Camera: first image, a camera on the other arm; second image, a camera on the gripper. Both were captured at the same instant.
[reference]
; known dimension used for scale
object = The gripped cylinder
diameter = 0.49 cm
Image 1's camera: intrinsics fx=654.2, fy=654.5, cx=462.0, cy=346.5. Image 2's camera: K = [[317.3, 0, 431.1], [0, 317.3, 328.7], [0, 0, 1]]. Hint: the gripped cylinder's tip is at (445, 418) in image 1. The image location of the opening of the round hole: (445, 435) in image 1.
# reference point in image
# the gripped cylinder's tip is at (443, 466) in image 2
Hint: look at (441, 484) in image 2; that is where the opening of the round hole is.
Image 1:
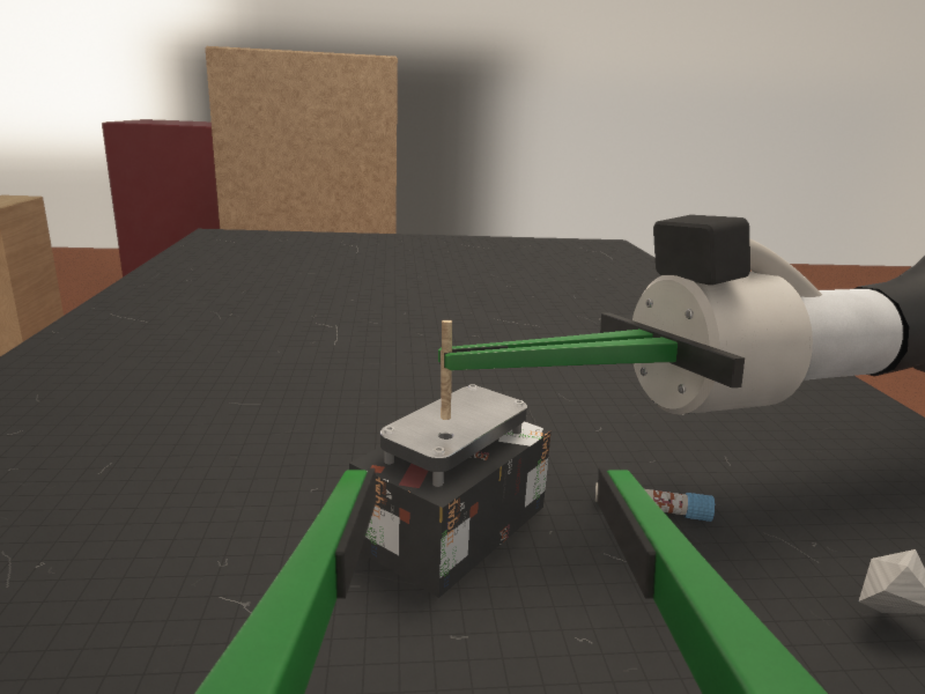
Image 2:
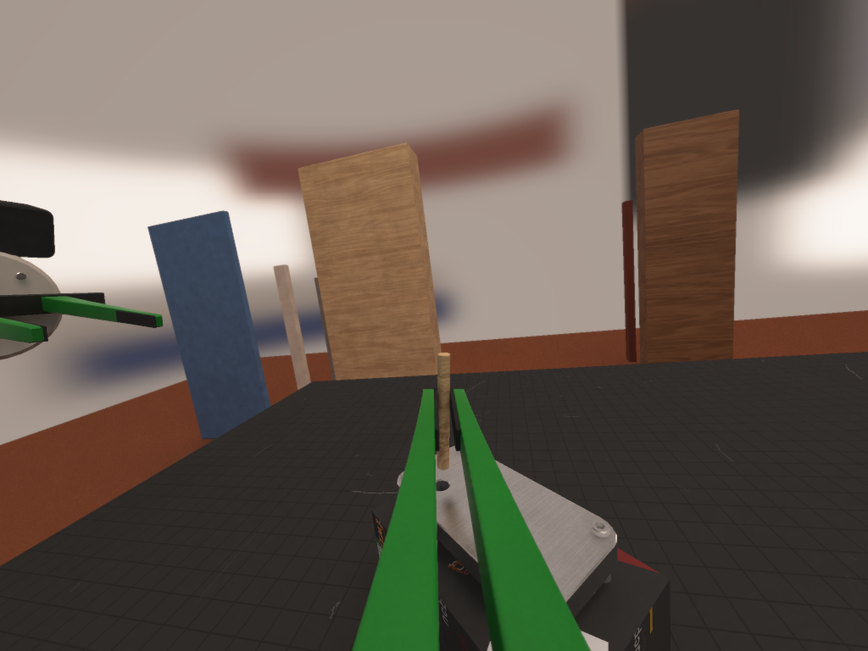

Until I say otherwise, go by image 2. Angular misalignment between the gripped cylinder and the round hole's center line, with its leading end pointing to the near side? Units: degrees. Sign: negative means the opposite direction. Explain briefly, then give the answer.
If it were straight, the gripped cylinder would be seen about 57° from end-on
It's seen about 57° from end-on
Its rear end leans 57 - 57 = 0°
=> 0

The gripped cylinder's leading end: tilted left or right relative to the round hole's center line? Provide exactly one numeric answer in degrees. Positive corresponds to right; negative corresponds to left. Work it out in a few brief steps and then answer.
Leading end at (443, 466)
30 mm back along its center line: (443, 397)
If it were straight, that would be at (434, 397)
The difference has a component of 9.5 px right
At about 2.54 px/mm, that's 9.5 / 2.54 = 3.7 mm
Its rear end leans asin(3.7 / 30) = 7° that way, so its leading end points left
=> -7

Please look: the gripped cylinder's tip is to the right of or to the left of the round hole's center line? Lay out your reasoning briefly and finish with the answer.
Leading end at (443, 466), round hole at (441, 484)
Gap along the axis ≈ 8.2 mm
Pushed straight in, it lands at (445, 484)
Its miss has a component of 4.4 px right
Scale that way ≈ 2.42 px/mm
Offset = 4.4 / 2.42 = 1.8 mm
=> right
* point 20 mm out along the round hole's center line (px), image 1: (447, 397)
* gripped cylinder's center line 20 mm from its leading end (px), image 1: (446, 378)
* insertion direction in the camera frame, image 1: [-0.04, 0.94, 0.35]
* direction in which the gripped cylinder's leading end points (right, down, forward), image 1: [-0.02, 0.97, 0.23]
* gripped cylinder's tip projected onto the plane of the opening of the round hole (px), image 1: (445, 433)

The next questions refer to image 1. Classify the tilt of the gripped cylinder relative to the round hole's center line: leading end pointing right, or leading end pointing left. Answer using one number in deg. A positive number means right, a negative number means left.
2

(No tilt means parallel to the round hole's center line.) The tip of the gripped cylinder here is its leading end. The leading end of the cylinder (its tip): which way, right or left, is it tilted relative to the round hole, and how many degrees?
Right, 2°

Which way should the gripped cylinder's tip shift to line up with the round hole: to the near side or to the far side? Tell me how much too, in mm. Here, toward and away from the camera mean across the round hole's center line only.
1.8 mm to the near side

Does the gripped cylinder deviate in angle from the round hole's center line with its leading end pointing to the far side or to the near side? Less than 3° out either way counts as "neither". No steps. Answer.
near side

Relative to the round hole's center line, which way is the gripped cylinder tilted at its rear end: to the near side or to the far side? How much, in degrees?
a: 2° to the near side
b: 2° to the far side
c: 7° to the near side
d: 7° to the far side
d
